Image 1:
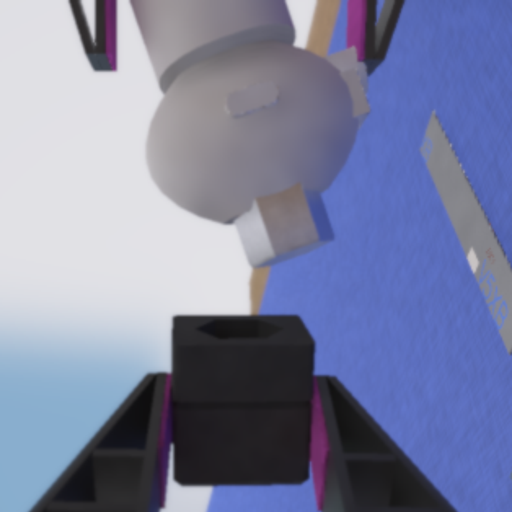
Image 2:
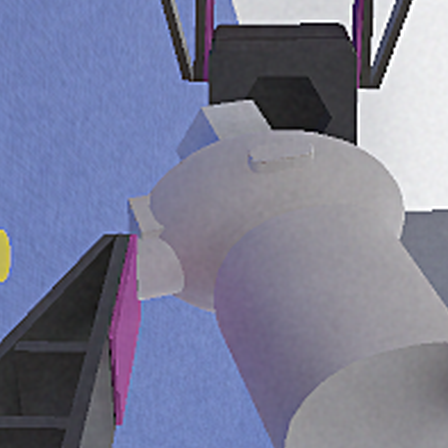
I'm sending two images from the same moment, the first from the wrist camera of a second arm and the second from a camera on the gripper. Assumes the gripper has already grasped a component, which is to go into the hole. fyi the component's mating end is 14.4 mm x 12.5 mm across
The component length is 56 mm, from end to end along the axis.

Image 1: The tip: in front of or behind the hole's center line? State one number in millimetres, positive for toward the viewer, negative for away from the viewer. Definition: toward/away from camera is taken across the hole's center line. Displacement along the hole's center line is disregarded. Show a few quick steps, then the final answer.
Image 1: tip at (293, 254), hole at (239, 328)
Image 2: tip at (224, 140), hole at (283, 118)
Let g be the gap along the axis, d the offset away from image 1's camera, and s the offset to the right in image 1
s ≈ 8.3 mm
In image 1 it looks 11.8 mm out along the axis: 0.97 g + 0.24 d - 0.01 s = 11.8
In image 2 it looks 2.3 mm out along the axis: 0.26 g + 0.95 d - 0.18 s = 2.3
Solving: g = 12.1 mm, d = 0.7 mm
=> -0.7

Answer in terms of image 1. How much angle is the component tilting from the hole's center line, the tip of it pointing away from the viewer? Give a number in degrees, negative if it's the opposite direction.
-16

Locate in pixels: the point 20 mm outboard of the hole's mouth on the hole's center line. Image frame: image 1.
(241, 203)

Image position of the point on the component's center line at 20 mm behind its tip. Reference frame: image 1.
(251, 134)

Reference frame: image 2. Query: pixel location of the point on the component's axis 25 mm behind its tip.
(286, 246)

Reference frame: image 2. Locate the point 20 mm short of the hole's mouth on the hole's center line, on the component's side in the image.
(286, 157)

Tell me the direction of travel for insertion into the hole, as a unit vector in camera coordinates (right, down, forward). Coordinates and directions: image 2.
[0.00, -0.35, 0.94]

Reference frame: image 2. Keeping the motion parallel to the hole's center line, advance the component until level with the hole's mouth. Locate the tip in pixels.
(227, 117)

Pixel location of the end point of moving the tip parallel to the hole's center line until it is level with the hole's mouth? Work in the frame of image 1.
(290, 328)
